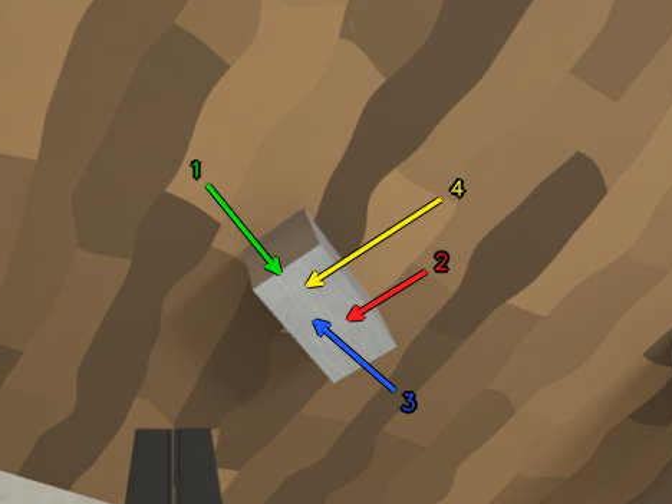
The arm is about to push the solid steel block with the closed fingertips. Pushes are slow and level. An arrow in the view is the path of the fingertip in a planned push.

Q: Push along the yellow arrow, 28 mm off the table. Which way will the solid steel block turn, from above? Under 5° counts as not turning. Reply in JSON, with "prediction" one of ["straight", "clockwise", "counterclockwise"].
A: {"prediction": "counterclockwise"}
